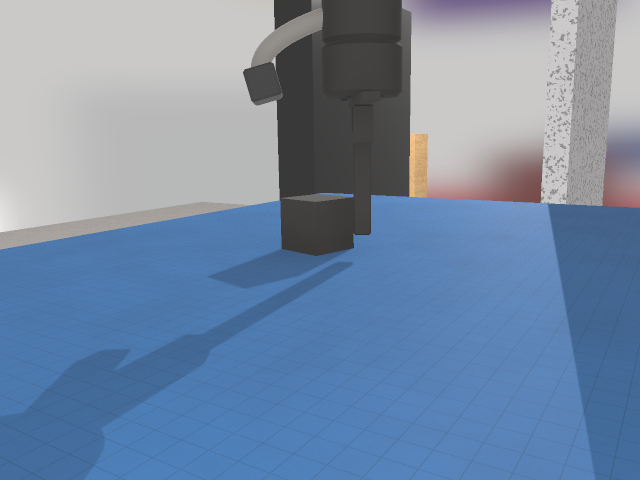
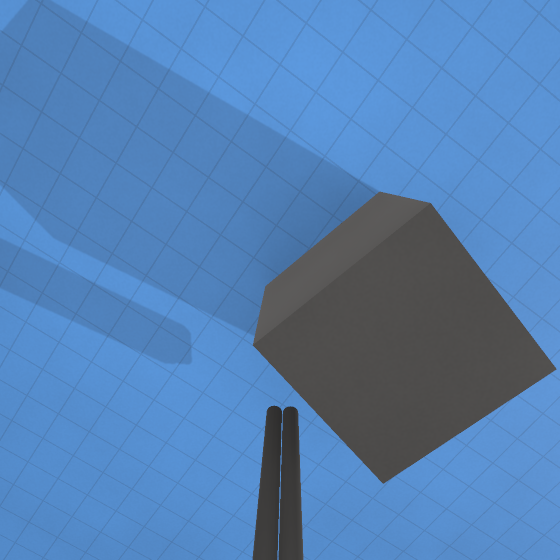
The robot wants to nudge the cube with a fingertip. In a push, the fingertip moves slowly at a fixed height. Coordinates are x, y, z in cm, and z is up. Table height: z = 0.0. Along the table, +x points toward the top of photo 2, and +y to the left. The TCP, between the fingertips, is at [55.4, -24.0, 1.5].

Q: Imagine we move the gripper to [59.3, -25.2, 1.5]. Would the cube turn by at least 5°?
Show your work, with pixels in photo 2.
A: The push goes from [282, 424] to [329, 289].
In photo 2, it goes mostly up.
The center of mass is at [381, 319]. Projected to the push's height, it's at [376, 311].
The push's line passes left of the center of mass.
Pushing up, left of the center of mass, turns it clockwise.
Answer: Yes.
